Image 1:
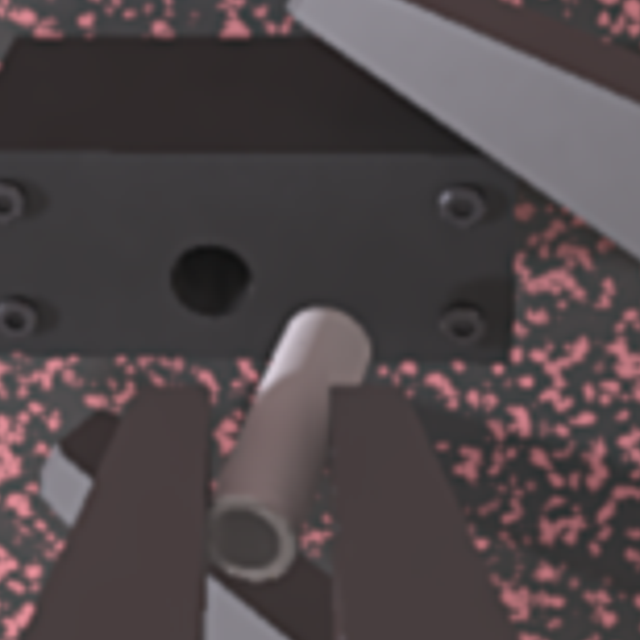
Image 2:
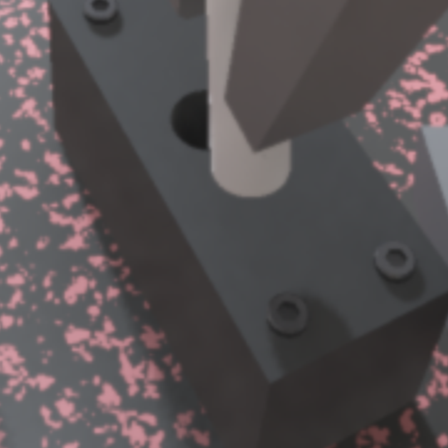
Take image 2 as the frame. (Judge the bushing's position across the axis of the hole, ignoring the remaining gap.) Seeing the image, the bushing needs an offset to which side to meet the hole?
The left

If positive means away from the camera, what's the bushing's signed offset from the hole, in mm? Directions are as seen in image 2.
-11.9 mm

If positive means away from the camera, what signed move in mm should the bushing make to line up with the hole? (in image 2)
+11.9 mm

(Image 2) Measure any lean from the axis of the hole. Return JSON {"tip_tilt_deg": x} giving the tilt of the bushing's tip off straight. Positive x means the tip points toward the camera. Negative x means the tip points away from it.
{"tip_tilt_deg": 8}

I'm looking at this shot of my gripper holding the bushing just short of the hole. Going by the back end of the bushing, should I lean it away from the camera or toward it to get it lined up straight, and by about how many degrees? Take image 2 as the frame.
Toward the camera, 8°
